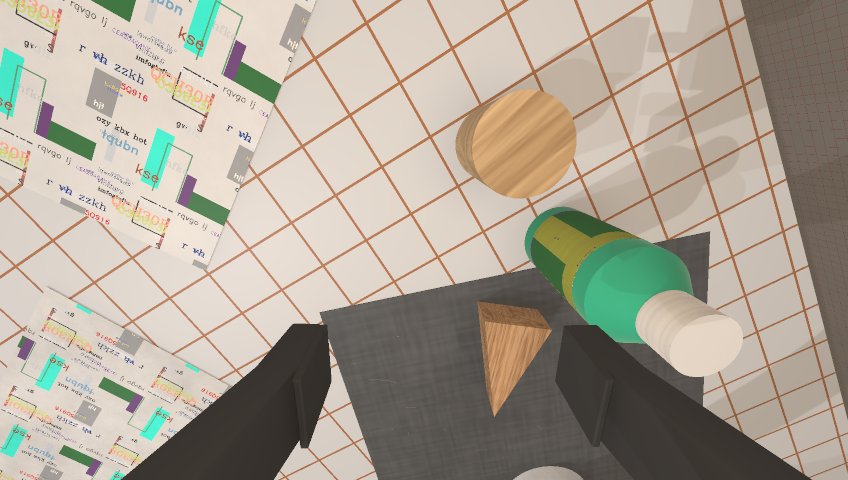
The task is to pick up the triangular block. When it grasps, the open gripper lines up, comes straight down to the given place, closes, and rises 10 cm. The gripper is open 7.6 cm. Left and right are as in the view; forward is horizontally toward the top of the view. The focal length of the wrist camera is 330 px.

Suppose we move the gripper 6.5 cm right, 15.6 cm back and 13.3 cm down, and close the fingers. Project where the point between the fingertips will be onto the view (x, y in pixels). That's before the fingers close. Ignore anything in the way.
[504, 410]

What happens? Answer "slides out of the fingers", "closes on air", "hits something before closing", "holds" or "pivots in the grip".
holds

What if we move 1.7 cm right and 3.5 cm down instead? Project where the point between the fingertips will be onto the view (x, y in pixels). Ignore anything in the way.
[478, 302]

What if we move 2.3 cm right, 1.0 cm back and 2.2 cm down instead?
[497, 339]

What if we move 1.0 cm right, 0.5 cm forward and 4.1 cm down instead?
[460, 285]

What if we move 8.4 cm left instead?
[188, 356]

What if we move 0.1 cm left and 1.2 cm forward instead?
[441, 320]

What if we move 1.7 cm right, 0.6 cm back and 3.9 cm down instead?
[475, 310]

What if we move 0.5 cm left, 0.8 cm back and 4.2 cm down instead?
[426, 311]
